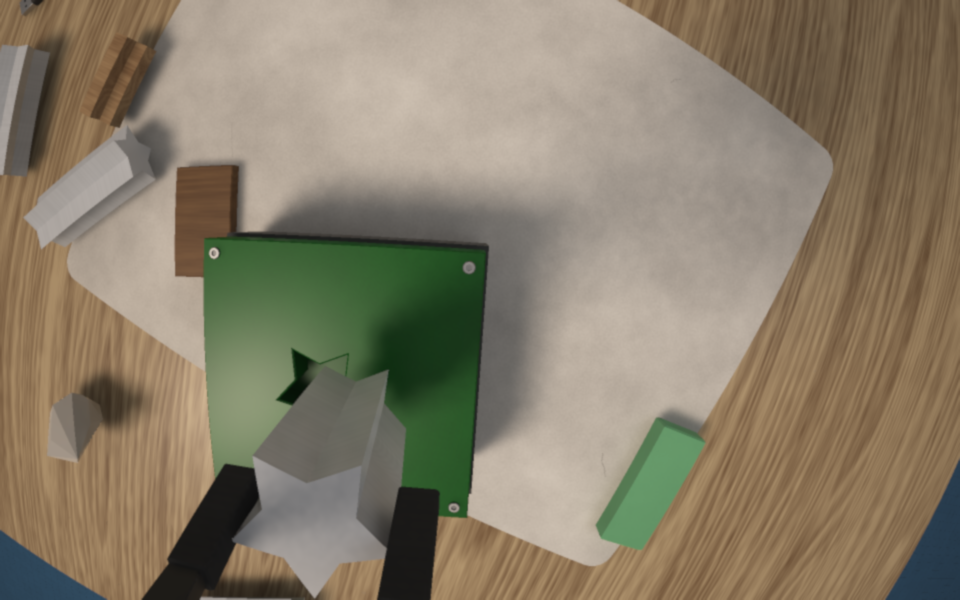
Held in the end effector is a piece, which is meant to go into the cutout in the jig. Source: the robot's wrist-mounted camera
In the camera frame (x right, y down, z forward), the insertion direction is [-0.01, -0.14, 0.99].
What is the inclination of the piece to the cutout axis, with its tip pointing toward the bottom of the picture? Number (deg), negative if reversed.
2
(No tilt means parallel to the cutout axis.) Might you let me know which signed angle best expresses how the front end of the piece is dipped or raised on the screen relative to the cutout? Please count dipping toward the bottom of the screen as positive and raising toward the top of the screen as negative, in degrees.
+2°
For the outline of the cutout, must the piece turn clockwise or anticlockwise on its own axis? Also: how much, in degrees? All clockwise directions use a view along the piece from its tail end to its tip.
0 deg
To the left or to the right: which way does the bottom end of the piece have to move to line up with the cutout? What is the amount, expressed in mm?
Left, 18.8 mm
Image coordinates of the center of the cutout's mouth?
[319, 390]
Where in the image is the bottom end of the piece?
[355, 410]
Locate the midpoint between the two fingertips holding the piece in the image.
[327, 489]
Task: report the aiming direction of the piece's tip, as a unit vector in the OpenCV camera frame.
[-0.10, -0.10, 0.99]
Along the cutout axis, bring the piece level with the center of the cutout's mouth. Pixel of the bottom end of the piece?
[368, 390]
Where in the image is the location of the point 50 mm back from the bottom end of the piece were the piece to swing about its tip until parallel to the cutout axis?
[312, 478]
